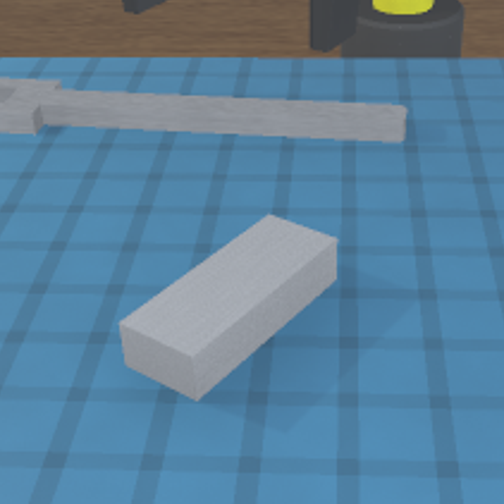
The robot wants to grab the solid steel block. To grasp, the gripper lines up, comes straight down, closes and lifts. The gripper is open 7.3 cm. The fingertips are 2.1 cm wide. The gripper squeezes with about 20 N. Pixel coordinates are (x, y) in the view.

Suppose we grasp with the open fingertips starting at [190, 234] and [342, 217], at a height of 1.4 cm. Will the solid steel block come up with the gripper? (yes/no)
no
